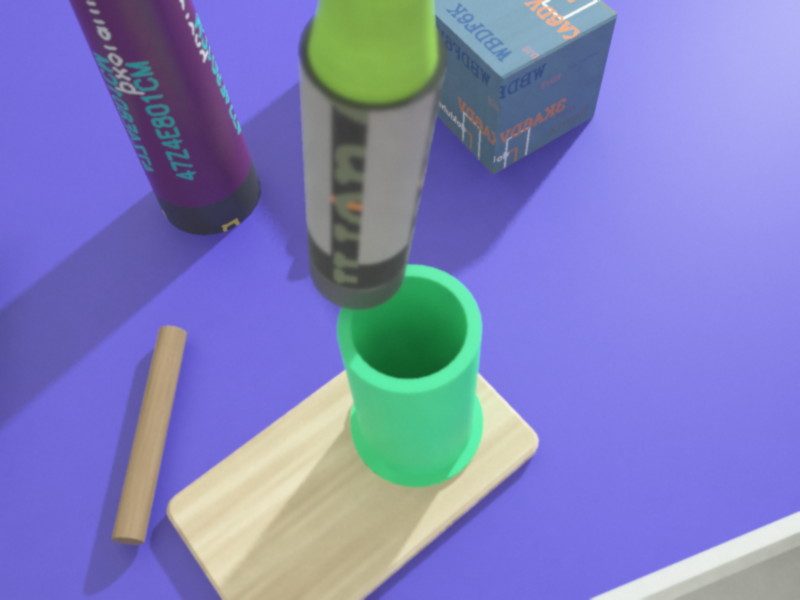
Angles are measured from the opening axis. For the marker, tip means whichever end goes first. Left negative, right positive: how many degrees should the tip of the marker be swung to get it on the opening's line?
6.7°
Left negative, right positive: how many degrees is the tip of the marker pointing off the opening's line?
-6.7°
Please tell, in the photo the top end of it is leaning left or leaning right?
right
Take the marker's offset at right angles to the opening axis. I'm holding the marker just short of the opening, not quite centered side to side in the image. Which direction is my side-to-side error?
Leftward.
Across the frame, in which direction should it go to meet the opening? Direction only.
right
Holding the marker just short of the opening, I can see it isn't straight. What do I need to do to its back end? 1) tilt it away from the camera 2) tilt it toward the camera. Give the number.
1
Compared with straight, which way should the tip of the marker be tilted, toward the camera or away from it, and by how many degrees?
Toward the camera, 6.2°
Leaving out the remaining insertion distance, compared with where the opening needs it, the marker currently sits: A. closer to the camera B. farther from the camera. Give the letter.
B
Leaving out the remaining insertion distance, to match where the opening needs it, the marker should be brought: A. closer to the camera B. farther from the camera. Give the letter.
A
